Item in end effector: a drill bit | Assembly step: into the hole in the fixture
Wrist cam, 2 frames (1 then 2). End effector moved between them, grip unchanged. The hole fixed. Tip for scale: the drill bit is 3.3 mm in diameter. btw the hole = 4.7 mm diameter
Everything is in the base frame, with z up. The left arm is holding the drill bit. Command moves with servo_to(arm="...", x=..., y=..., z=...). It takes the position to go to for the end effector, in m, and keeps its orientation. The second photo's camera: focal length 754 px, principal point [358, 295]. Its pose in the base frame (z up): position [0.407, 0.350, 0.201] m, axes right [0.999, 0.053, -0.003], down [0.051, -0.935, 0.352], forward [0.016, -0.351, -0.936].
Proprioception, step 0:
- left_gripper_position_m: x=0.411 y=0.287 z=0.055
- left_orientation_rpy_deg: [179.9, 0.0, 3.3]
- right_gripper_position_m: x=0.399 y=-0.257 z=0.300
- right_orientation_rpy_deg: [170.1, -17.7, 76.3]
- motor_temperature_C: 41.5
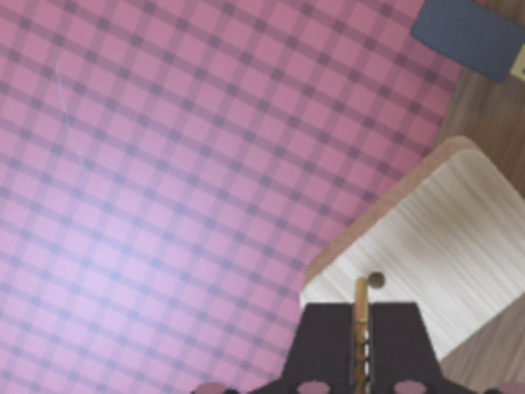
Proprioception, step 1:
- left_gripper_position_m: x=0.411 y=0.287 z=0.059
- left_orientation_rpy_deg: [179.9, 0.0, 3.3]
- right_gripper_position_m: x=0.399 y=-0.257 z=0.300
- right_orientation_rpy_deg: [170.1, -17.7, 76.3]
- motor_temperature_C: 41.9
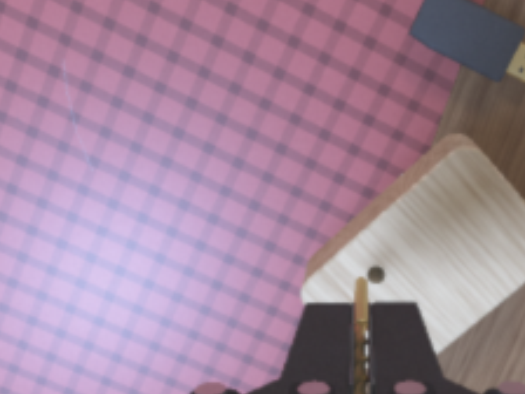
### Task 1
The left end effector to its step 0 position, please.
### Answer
servo_to(arm="left", x=0.411, y=0.287, z=0.055)
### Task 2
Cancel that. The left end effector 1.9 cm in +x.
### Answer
servo_to(arm="left", x=0.430, y=0.287, z=0.059)
